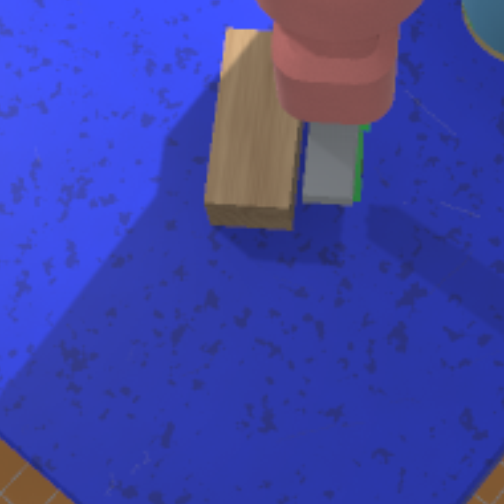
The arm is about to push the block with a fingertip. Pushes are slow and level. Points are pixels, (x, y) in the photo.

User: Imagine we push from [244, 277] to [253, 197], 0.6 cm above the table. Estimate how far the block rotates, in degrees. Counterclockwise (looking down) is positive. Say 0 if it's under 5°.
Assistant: 0
